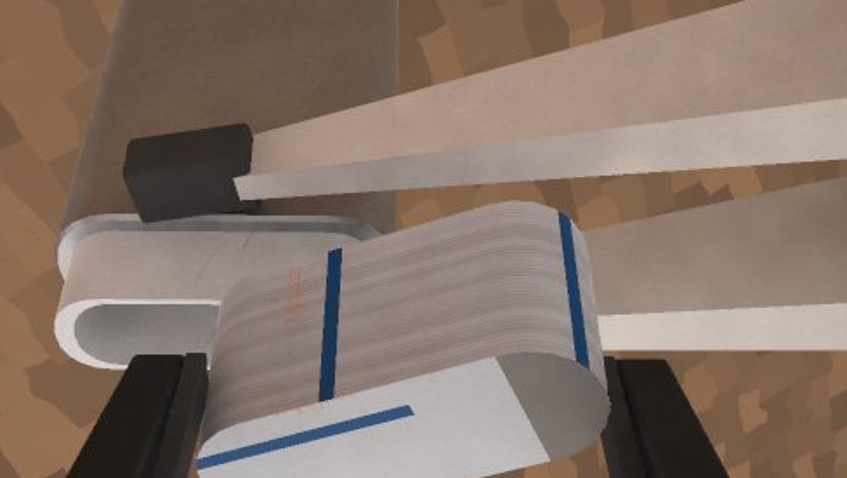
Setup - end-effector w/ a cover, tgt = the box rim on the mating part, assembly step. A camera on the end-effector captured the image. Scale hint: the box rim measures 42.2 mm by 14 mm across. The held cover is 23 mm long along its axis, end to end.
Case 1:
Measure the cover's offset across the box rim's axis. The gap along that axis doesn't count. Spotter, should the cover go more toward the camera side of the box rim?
No
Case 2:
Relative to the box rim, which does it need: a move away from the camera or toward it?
away
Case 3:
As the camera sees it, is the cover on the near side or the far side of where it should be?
the near side
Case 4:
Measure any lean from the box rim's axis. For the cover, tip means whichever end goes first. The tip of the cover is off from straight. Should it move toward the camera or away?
toward
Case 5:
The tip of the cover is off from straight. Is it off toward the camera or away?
away
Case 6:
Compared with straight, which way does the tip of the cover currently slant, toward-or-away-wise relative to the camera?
Away from the camera
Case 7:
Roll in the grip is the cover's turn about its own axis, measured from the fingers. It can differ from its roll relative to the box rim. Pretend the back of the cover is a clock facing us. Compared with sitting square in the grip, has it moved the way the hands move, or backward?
It has moved backward, 22°.
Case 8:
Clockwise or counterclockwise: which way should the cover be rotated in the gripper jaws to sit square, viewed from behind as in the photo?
Clockwise
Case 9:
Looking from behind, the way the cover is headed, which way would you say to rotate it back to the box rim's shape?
Clockwise.
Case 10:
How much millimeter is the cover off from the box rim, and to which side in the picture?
22.9 mm to the right
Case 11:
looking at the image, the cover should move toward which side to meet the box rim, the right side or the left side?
the left side
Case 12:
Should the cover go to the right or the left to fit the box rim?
It should go to the left.
